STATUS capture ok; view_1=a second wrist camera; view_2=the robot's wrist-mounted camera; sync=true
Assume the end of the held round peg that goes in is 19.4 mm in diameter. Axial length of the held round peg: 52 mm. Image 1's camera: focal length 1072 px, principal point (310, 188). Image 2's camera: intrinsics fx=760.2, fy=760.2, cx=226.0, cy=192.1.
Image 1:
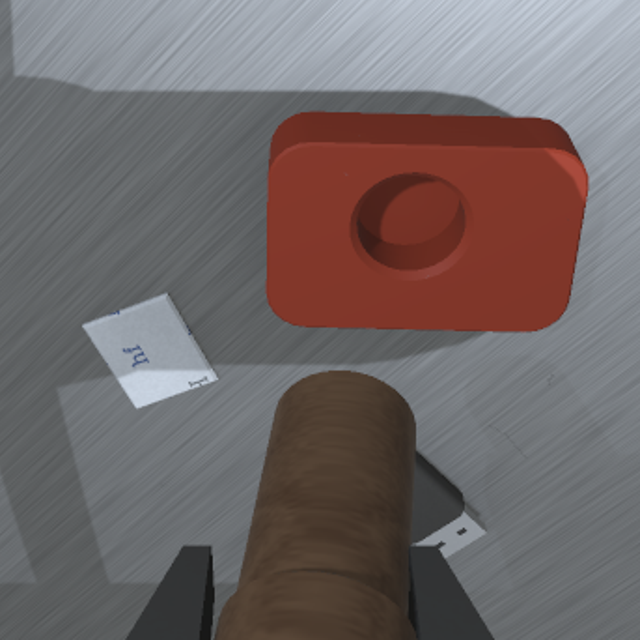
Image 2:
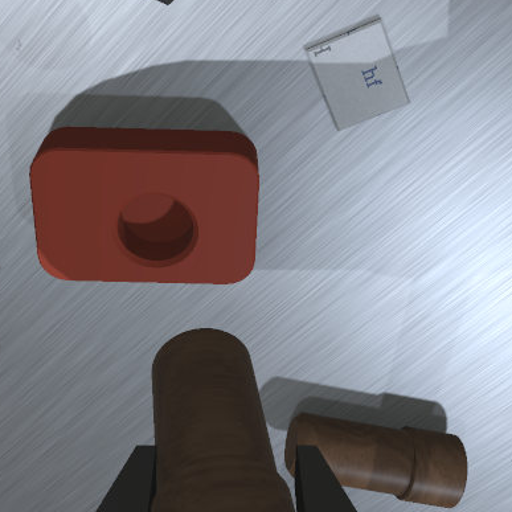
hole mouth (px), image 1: (411, 228)
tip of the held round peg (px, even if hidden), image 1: (346, 416)
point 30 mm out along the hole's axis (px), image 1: (428, 325)
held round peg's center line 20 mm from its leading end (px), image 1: (331, 528)
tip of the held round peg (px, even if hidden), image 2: (201, 363)
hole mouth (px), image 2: (154, 231)
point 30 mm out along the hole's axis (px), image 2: (143, 300)
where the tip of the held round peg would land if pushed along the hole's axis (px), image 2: (206, 229)
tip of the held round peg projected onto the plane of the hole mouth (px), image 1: (337, 230)

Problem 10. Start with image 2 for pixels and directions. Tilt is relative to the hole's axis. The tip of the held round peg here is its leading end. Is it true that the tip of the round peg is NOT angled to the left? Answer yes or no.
no
